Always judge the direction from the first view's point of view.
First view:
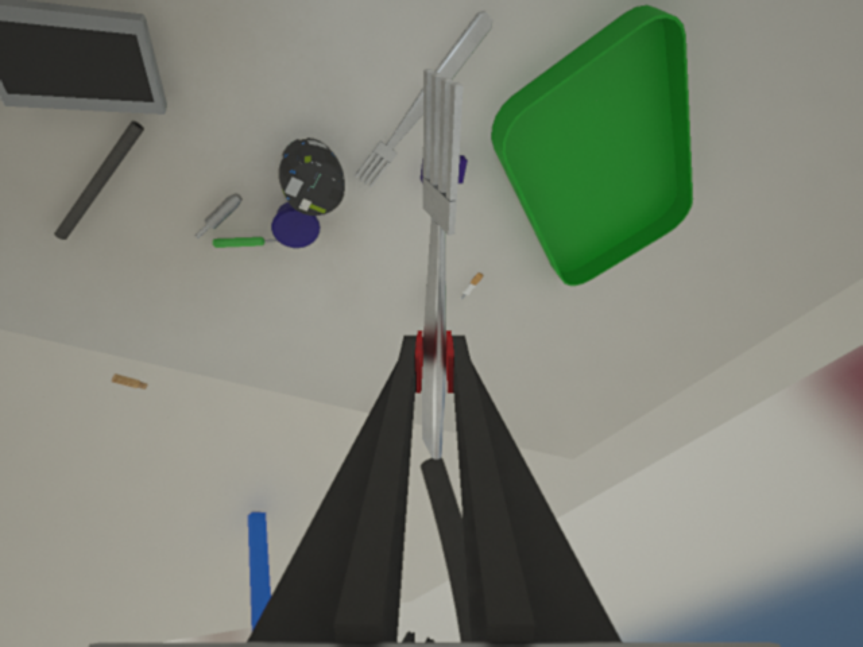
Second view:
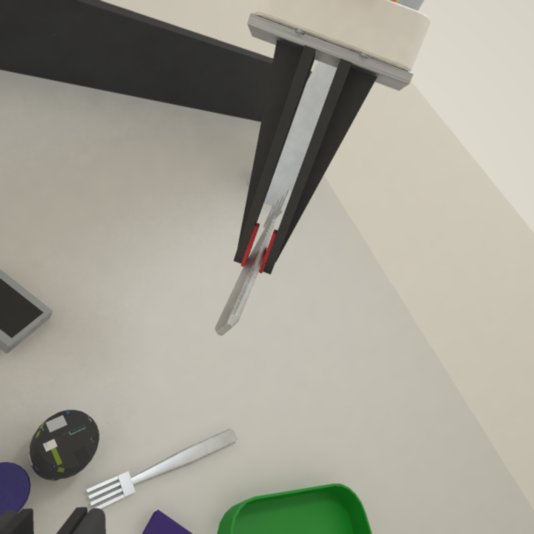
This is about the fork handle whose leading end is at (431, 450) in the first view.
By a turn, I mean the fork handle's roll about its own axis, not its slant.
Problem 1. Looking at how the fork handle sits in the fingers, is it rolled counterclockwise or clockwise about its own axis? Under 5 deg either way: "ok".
Counterclockwise
